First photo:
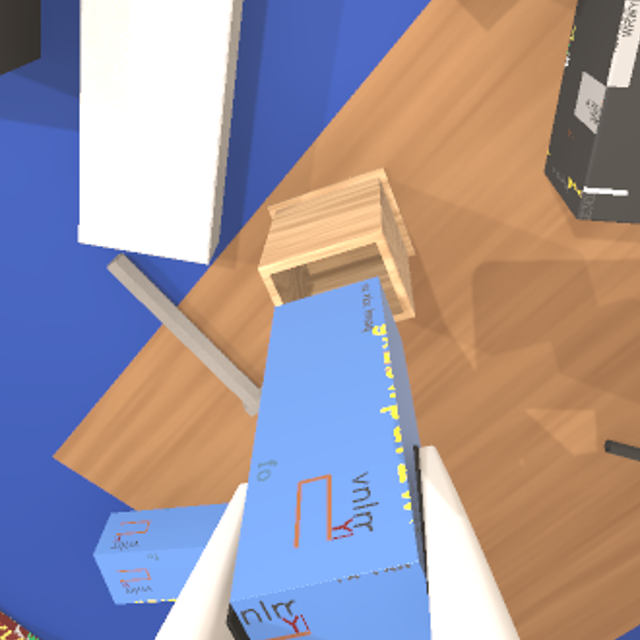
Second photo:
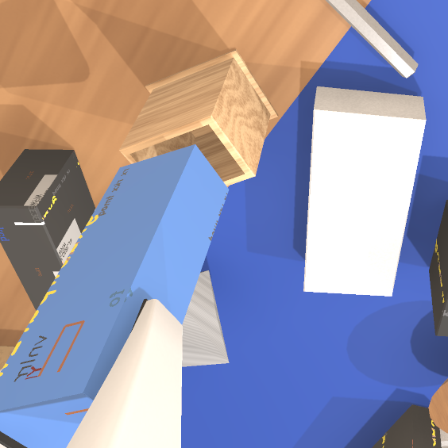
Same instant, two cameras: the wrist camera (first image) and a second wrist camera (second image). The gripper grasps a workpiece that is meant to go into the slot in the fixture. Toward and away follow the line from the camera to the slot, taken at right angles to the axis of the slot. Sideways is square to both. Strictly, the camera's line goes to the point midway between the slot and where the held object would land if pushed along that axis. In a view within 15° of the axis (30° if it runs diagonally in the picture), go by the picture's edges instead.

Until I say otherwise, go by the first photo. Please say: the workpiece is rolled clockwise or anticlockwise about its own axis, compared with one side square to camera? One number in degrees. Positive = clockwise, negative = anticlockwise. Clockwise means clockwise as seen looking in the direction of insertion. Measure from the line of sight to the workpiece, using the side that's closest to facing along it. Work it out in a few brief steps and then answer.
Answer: Across its tip, its midline runs from (288,338) to (390,309)
Square to the camera, that would run from (284,324) to (392,323)
So it's rolled about 18° anticlockwise
Answer: -18

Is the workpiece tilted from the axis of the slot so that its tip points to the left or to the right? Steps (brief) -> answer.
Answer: Tip at (338,324)
50 mm back along its center line: (341,481)
If it were straight, that would be at (327,487)
The difference has a component of 13.6 px to the right
At about 5.88 px/mm, that's 13.6 / 5.88 = 2.3 mm
Its rear end leans asin(2.3 / 50) = 3° that way, so its tip points to the left
Answer: left

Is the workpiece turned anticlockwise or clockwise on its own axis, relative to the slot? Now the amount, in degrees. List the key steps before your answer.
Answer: Across its tip, its midline runs from (288,338) to (390,309)
Matched to the slot, that would run from (288,339) to (390,308)
So it's rolled about 2° clockwise
Answer: clockwise, 2°

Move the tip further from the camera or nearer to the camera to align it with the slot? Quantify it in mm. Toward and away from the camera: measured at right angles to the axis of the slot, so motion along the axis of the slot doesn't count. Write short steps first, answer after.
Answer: The first photo: tip at (338,324), slot at (336,293)
The second photo: tip at (175,178), slot at (188,164)
Let g be the gap along the axis, d the offset away from the first photo's camera, and s the offset to the right in the first photo
s ≈ 1.0 mm
In the first photo it looks 7.2 mm out along the axis: 0.51 g + 0.86 d - 0.01 s = 7.2
In the second photo it looks 5.4 mm out along the axis: 0.66 g - 0.68 d + 0.33 s = 5.4
Solving: g = 10.1 mm, d = 2.4 mm
Answer: nearer, 2.4 mm

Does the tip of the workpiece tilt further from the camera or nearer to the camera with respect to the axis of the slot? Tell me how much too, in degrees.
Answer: further, 2°

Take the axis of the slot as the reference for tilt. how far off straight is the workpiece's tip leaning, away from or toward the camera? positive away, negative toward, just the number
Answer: +2°
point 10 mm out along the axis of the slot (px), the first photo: (334,315)
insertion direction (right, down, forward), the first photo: [0.11, -0.38, 0.92]
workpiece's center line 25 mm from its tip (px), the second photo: (147,239)
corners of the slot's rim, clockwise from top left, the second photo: (129,154), (208,124), (245,174), (170,200)
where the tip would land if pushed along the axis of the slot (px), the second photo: (183,158)
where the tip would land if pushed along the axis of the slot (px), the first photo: (340,302)

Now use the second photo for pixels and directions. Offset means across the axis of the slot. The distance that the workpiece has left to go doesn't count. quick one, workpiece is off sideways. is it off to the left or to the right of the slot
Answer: to the left

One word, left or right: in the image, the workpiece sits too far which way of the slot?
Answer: left
